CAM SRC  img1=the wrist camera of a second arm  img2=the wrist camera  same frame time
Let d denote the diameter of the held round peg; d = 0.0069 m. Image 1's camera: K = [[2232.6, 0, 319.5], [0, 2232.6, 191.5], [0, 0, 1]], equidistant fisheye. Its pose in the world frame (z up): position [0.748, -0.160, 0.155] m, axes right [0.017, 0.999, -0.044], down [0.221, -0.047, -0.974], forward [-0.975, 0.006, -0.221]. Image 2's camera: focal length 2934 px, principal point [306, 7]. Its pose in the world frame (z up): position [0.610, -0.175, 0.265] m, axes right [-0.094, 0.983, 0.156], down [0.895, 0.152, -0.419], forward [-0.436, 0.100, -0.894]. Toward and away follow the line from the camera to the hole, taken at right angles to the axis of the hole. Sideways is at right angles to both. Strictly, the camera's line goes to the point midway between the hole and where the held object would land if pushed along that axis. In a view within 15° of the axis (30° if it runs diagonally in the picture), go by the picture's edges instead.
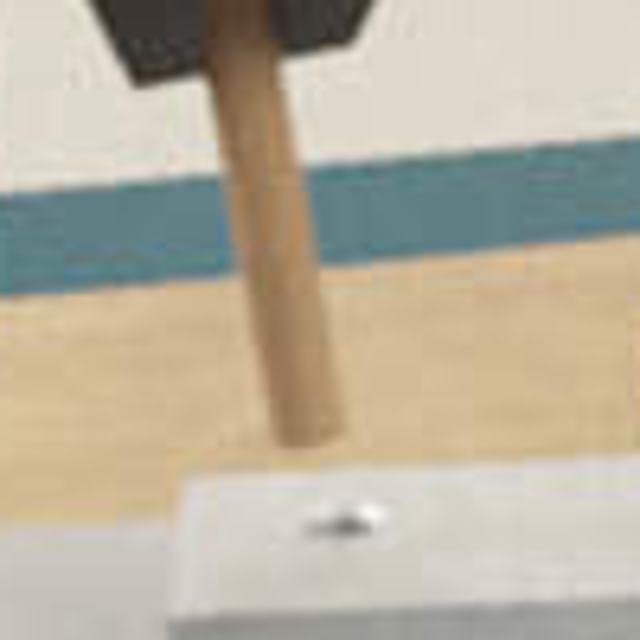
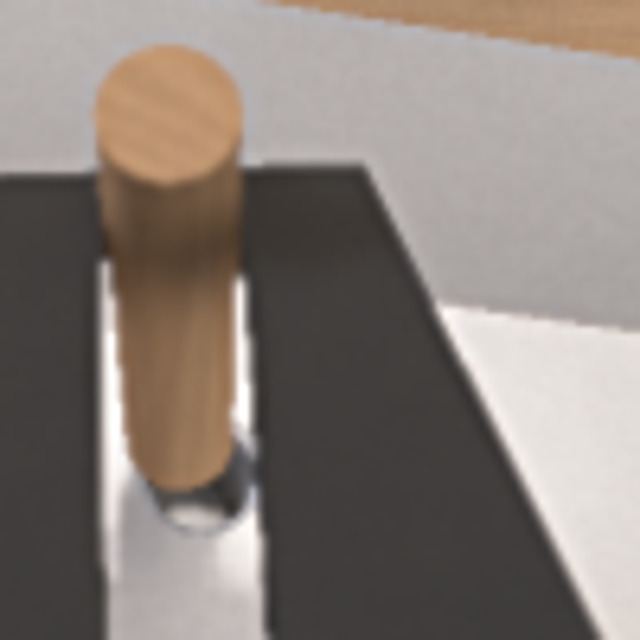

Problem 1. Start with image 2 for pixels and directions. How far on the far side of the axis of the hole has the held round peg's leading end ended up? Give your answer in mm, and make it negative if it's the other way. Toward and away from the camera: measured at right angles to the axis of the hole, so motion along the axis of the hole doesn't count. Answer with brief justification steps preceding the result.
Image 2: tip at [179, 435], hole at [202, 471]
Image 1: tip at [310, 436], hole at [341, 522]
Let g be the gap along the axis, d the offset away from image 2's camera, and s the offset to the right in image 2
s ≈ -2.3 mm
In image 2 it looks 1.4 mm out along the axis: 0.3 g + 0.95 d + 0.02 s = 1.4
In image 1 it looks 8.0 mm out along the axis: 0.93 g + 0.35 d - 0.1 s = 8.0
Solving: g = 8.8 mm, d = -1.3 mm
Final answer: -1.3
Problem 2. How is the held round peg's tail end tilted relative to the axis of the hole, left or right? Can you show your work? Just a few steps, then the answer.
Tip at [179, 435]
50 mm back along its center line: [168, 124]
If it were straight, that would be at [303, 129]
The difference has a component of 125.6 px left
At about 21.23 px/mm, that's 125.6 / 21.23 = 5.9 mm
Its tail end leans asin(5.9 / 50) = 7° that way, so its tip points right
Final answer: Left
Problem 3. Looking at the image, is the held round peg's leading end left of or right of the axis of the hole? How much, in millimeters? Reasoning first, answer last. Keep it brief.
Tip at [179, 435], hole at [202, 471]
Gap along the axis ≈ 8.8 mm
Pushed straight in, it lands at [163, 474]
Its miss has a component of 35.0 px left
Scale that way ≈ 15.35 px/mm
Offset = 35.0 / 15.35 = 2.3 mm
Final answer: 2.3 mm left
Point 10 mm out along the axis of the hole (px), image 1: [337, 420]
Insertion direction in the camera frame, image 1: [0.04, 0.97, 0.22]
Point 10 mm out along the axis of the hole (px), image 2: [222, 427]
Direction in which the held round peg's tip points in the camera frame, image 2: [-0.03, 0.42, 0.90]
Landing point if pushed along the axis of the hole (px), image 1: [314, 525]
